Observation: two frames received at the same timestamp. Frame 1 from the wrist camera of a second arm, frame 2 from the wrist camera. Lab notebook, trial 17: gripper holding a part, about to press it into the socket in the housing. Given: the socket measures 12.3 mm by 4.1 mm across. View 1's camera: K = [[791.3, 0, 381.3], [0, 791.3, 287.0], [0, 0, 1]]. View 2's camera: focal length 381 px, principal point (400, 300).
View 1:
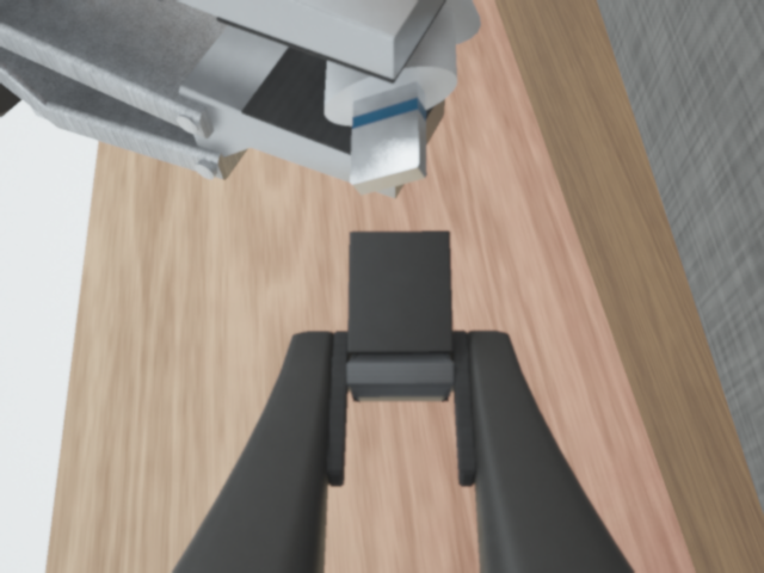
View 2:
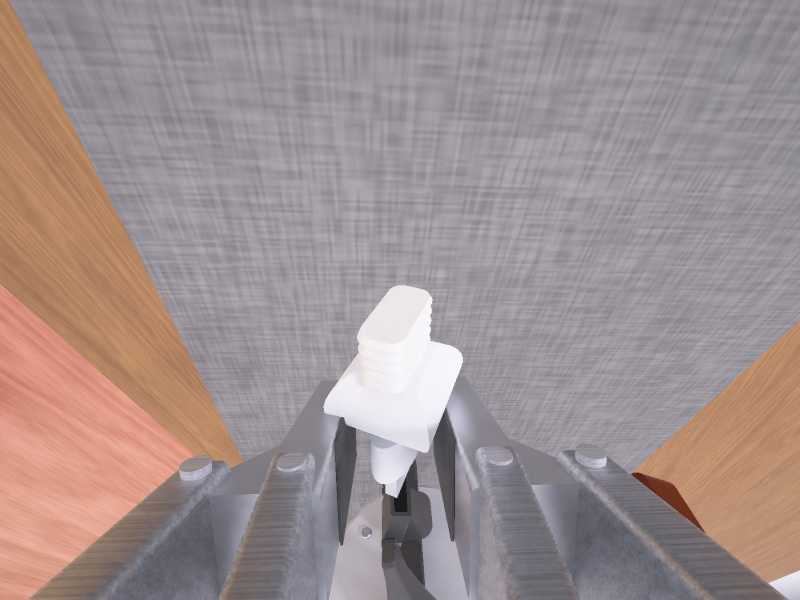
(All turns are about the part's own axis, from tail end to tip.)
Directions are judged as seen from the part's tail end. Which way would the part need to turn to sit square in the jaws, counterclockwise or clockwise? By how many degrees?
counterclockwise, 24°
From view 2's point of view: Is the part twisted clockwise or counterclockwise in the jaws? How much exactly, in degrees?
clockwise, 24°
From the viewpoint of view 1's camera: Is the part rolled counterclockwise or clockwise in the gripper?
counterclockwise
